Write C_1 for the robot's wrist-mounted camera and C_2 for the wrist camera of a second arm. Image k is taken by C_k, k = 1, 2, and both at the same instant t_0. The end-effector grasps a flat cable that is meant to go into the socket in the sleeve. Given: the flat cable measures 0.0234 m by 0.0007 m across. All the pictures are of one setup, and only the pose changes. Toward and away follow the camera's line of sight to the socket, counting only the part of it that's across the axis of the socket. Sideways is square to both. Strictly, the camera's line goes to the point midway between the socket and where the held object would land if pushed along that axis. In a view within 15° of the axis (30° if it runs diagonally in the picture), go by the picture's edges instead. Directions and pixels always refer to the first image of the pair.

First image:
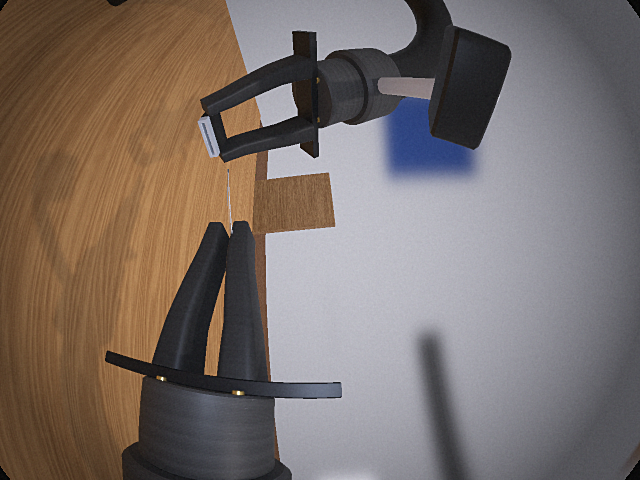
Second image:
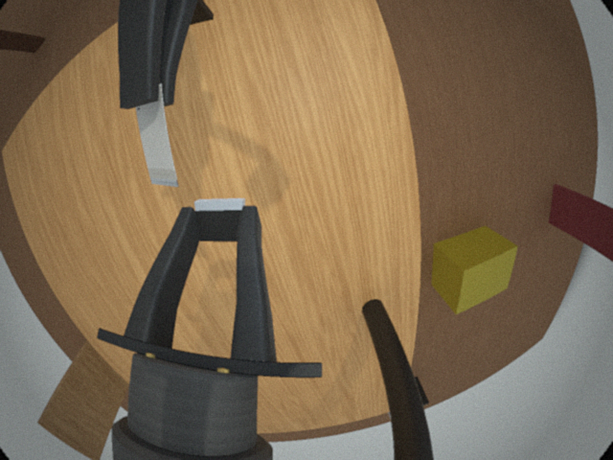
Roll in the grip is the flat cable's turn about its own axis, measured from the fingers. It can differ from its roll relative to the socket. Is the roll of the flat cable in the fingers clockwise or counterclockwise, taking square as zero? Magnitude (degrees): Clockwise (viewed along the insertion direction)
clockwise, 17 degrees

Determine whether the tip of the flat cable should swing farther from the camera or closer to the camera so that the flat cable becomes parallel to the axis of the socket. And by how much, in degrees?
closer, 10 degrees
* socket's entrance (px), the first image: (208, 139)
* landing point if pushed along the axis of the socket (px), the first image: (231, 172)
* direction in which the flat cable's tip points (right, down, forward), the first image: [-0.29, -0.77, 0.57]

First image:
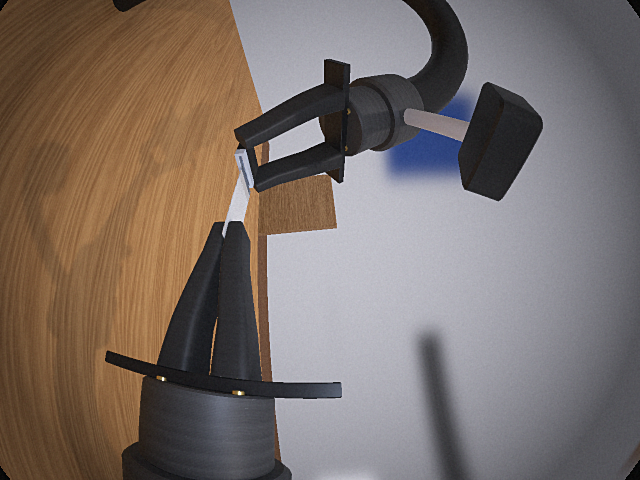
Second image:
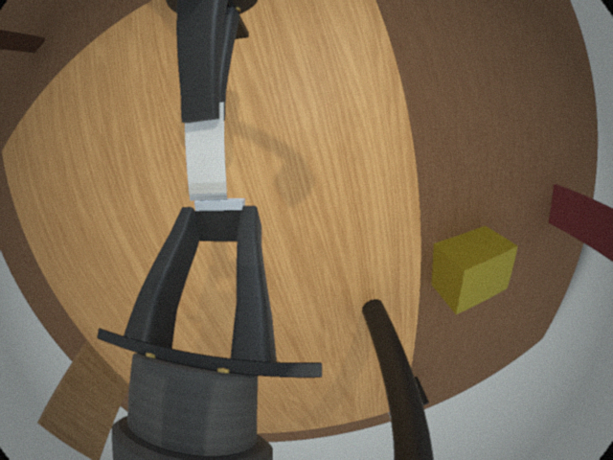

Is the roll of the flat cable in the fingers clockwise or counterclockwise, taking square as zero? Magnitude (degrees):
0 degrees

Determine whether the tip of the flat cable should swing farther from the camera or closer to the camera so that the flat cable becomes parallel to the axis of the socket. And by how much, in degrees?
0 degrees
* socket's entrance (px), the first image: (244, 171)
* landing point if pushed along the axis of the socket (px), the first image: (246, 179)
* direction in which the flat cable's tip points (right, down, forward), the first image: [-0.01, -0.81, 0.58]

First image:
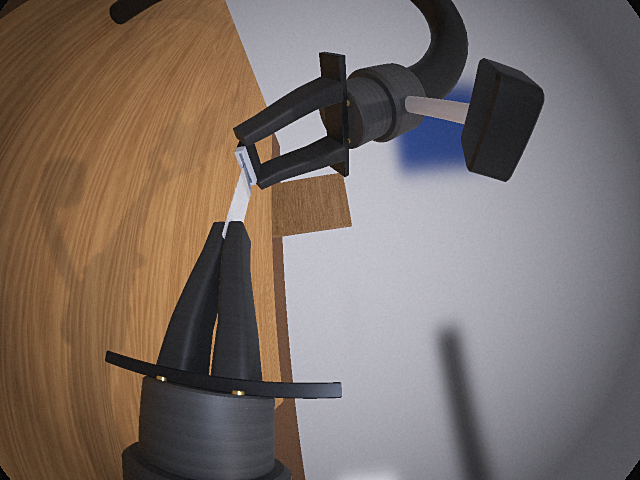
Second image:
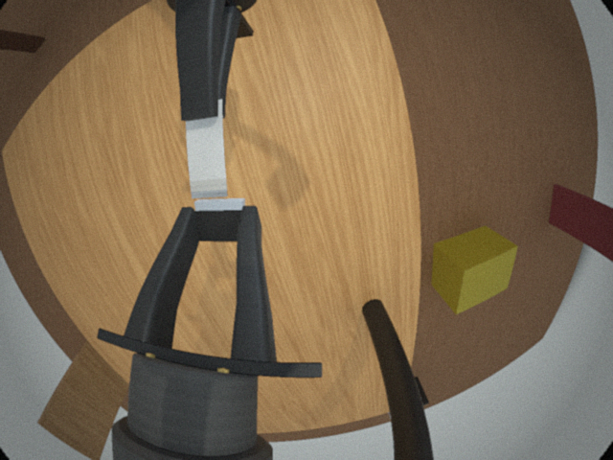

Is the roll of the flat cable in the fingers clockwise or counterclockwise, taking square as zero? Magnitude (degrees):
clockwise, 1 degree

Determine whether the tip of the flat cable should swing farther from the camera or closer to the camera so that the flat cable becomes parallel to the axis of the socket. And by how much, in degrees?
farther, 3 degrees
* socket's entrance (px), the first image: (245, 169)
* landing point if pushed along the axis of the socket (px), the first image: (248, 175)
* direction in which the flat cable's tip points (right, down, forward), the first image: [0.02, -0.84, 0.55]

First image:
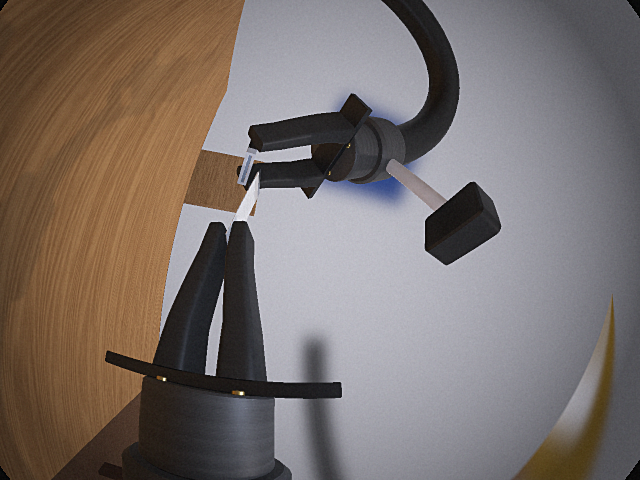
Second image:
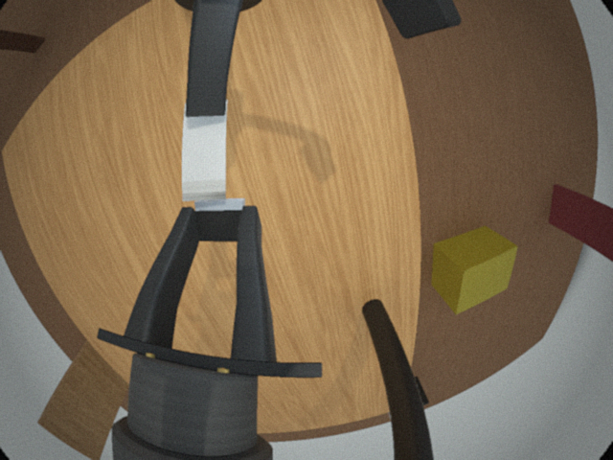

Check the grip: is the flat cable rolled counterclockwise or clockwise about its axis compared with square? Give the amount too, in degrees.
clockwise, 14 degrees

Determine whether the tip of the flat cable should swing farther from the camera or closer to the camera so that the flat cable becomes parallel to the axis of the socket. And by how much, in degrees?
0 degrees
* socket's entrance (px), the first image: (245, 169)
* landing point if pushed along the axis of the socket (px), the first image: (260, 178)
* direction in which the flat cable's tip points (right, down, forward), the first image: [0.17, -0.78, 0.60]

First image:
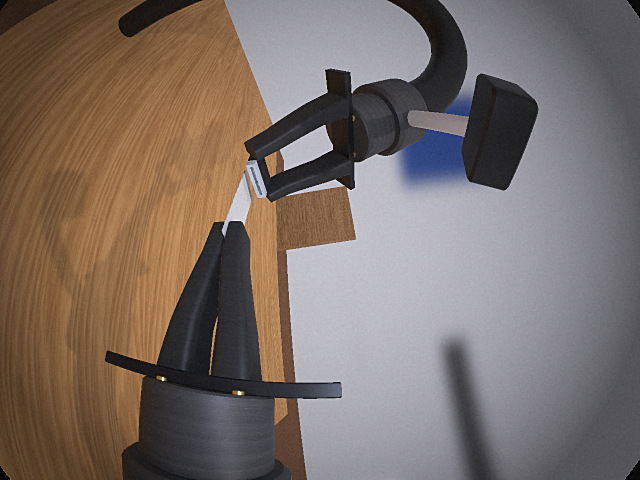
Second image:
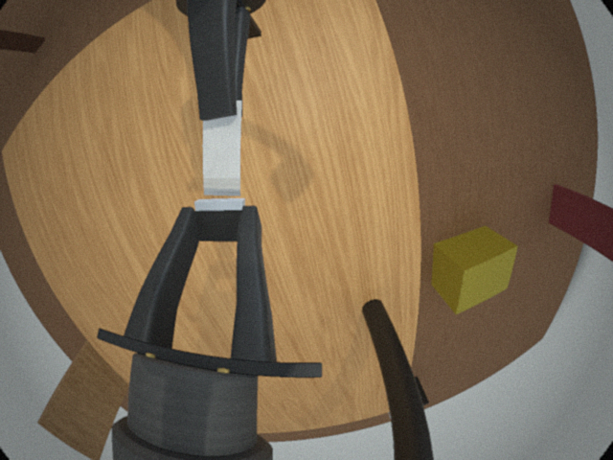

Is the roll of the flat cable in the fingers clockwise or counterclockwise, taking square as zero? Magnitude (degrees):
0 degrees

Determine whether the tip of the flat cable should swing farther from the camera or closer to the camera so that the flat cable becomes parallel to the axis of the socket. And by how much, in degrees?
closer, 2 degrees
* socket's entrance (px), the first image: (256, 182)
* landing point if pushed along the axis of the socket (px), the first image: (249, 183)
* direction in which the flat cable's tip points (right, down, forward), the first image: [0.00, -0.75, 0.66]
